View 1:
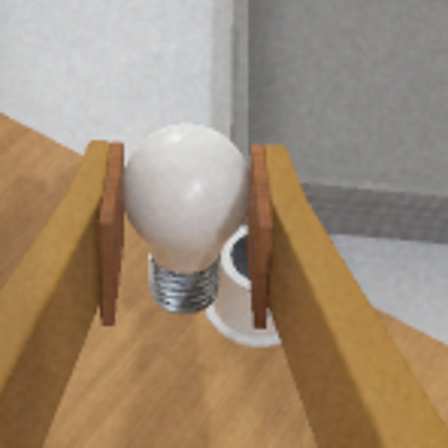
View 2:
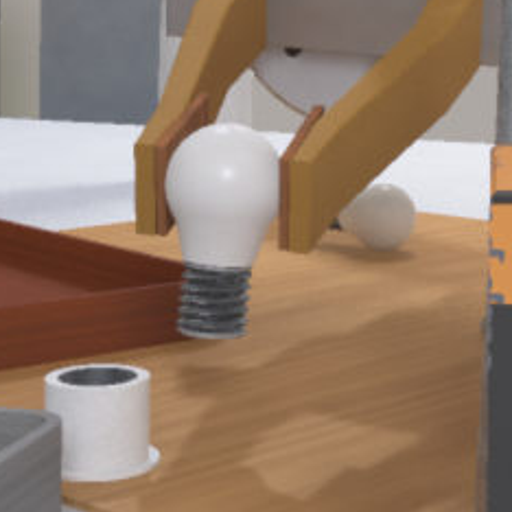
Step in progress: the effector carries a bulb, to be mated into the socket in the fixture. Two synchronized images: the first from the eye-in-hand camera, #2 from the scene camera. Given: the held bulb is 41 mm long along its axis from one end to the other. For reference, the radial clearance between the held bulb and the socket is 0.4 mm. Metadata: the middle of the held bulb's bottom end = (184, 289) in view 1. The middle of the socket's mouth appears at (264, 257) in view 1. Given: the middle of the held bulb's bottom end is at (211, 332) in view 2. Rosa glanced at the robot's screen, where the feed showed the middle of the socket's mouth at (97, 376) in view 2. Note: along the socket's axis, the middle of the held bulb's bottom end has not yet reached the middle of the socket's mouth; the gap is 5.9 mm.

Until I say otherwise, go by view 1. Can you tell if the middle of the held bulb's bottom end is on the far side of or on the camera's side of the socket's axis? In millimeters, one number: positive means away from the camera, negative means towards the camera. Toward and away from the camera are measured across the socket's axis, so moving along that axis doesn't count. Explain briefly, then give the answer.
View 1: leading end at (184, 289), socket at (264, 257)
View 2: leading end at (211, 332), socket at (97, 376)
Let g be the gap along the axis, d the offset away from view 1's camera, and s the offset to the right in view 1
s ≈ -15.2 mm
In view 1 it looks -9.5 mm out along the axis: 0.67 g + 0.74 d + 0.04 s = -9.5
In view 2 it looks 7.5 mm out along the axis: 0.97 g - 0.2 d + 0.11 s = 7.5
Solving: g = 5.9 mm, d = -17.3 mm
Answer: -17.3

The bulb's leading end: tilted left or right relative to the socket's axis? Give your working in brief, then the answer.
Leading end at (184, 289)
30 mm back along its center line: (186, 185)
If it were straight, that would be at (199, 182)
The difference has a component of 12.0 px left
At about 5.57 px/mm, that's 12.0 / 5.57 = 2.2 mm
Its rear end leans asin(2.2 / 30) = 4° that way, so its leading end points right
Answer: right

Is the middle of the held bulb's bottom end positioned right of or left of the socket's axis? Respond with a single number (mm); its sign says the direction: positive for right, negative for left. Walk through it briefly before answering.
Leading end at (184, 289), socket at (264, 257)
Gap along the axis ≈ 5.9 mm
Pushed straight in, it lands at (181, 307)
Its miss has a component of 72.8 px left
Scale that way ≈ 4.79 px/mm
Offset = 72.8 / 4.79 = 15.2 mm
Answer: -15.2
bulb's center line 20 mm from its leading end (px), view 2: (221, 229)
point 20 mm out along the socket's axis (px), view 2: (98, 269)
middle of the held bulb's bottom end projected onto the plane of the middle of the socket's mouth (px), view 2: (211, 363)
